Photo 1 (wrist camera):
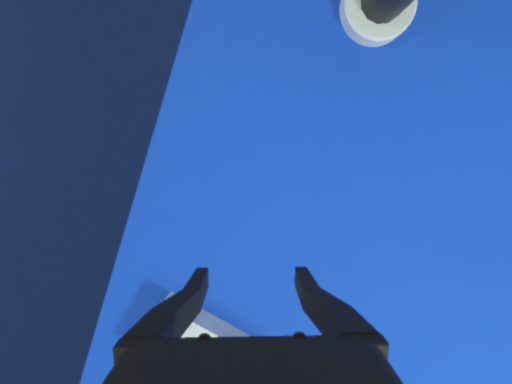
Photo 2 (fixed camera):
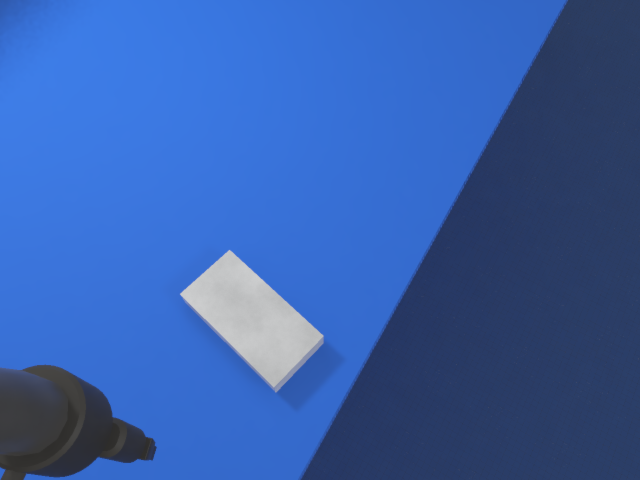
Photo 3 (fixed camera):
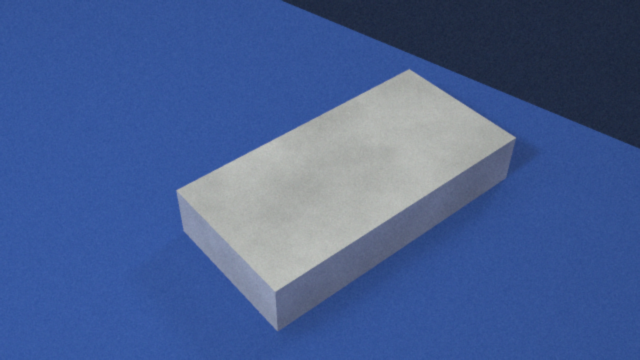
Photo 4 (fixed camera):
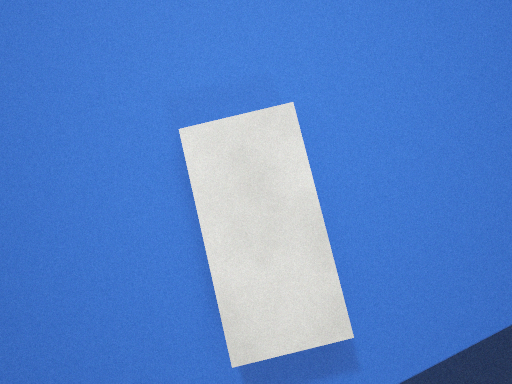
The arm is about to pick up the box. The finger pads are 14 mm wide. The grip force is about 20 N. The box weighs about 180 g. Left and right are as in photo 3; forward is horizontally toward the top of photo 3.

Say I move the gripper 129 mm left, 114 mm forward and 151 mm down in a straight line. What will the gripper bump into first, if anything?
Nothing
